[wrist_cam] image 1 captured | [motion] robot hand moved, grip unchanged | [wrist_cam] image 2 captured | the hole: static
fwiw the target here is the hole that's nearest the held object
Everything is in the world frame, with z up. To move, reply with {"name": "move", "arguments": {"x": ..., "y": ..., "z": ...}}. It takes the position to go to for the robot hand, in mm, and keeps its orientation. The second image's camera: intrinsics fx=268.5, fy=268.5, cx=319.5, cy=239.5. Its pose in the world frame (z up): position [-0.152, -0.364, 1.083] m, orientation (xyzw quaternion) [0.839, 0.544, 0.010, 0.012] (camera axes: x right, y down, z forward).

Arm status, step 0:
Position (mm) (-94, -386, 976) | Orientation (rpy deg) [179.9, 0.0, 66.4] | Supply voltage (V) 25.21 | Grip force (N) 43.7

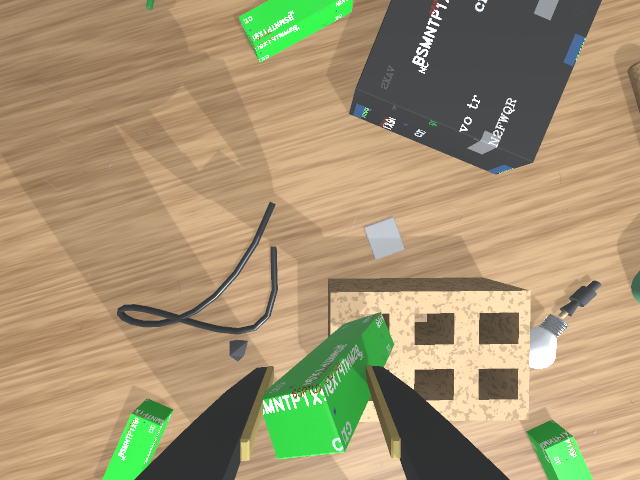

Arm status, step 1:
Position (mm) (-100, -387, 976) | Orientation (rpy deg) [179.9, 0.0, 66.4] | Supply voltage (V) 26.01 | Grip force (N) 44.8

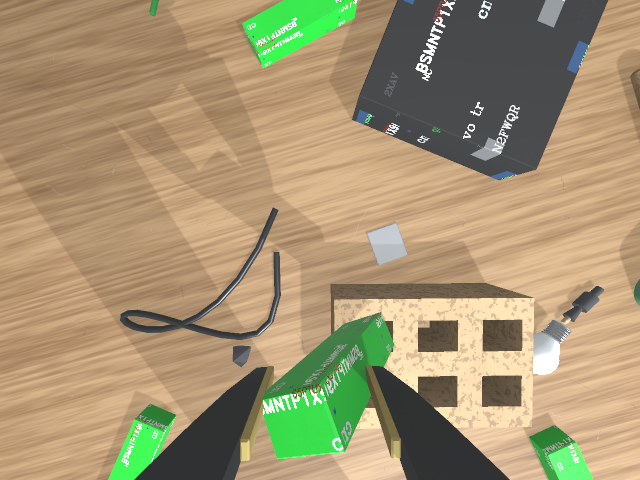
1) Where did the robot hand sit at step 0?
(-94, -386, 976)
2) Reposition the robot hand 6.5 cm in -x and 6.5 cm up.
{"name": "move", "arguments": {"x": -165, "y": -387, "z": 1041}}
